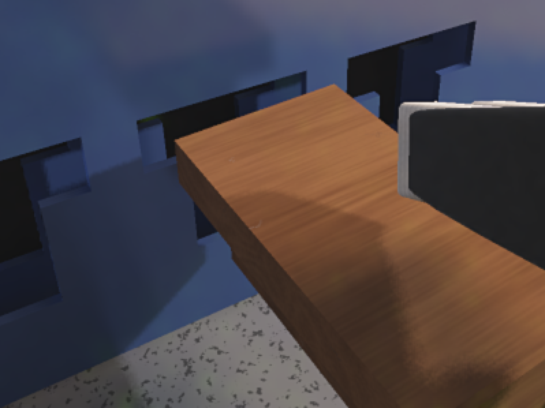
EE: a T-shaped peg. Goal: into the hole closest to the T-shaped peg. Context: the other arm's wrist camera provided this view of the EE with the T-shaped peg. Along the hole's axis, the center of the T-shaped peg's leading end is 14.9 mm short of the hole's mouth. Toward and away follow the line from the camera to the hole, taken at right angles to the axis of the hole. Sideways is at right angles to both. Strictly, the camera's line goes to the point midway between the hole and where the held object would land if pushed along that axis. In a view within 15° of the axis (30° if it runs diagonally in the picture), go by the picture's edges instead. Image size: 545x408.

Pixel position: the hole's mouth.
(231, 167)
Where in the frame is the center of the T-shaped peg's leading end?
(258, 178)
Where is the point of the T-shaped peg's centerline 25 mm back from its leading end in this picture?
(317, 241)
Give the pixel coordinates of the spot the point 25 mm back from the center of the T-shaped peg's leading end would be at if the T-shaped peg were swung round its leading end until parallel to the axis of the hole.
(312, 242)
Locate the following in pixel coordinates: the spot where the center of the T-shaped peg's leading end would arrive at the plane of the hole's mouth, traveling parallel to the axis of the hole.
(232, 146)
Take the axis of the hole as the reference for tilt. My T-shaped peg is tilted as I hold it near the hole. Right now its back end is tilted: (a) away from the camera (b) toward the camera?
a
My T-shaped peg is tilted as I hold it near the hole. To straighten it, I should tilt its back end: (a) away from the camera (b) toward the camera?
b
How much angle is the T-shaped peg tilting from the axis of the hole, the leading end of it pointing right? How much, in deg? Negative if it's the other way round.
-2
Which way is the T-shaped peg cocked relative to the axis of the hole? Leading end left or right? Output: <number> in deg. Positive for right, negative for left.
-2
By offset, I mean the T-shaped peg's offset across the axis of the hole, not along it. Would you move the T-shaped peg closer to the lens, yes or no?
No
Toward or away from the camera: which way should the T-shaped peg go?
Away from the camera
